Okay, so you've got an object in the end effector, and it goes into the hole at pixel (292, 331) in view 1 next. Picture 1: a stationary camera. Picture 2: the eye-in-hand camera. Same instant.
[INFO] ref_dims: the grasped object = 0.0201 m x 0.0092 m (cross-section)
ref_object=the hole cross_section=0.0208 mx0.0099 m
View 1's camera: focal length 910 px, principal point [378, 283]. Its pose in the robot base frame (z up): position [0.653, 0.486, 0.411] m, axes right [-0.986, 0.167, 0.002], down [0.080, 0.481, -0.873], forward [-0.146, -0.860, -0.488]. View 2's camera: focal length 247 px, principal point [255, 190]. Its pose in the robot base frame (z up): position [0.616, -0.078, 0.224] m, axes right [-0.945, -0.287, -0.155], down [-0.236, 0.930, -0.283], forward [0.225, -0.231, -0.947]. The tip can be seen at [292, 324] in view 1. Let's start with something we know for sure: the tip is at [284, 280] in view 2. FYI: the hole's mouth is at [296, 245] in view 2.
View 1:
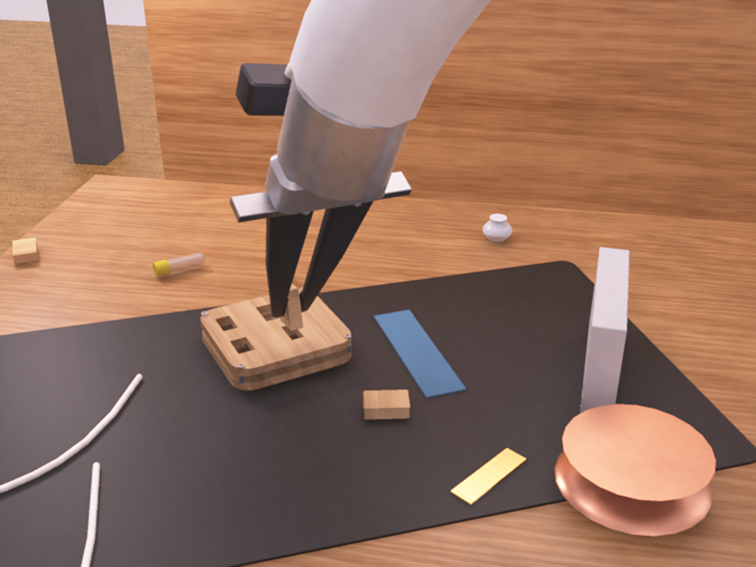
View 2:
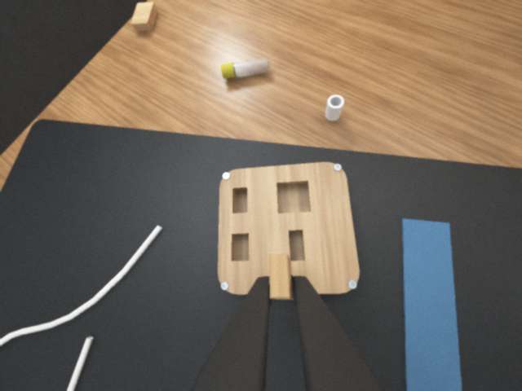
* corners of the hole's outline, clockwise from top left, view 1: [281, 326], [293, 323], [304, 336], [291, 340]
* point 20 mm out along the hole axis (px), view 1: [291, 308]
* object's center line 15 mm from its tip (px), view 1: [289, 305]
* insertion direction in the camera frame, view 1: [0.00, 0.87, 0.49]
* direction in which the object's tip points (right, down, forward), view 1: [0.09, 0.92, 0.39]
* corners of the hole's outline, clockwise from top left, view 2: [288, 230], [302, 229], [305, 260], [290, 261]
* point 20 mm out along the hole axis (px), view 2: [296, 242]
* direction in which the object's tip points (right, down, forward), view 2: [0.18, 0.41, 0.89]
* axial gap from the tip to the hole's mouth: 20 mm
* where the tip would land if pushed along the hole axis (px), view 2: [285, 278]
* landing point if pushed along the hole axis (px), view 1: [293, 349]
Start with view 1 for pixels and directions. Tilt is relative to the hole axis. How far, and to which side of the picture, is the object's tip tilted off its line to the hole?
4° to the right
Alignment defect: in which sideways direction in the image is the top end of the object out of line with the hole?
Left
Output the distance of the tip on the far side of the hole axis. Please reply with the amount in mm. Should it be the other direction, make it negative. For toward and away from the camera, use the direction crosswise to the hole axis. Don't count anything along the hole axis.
-23
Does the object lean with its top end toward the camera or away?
away
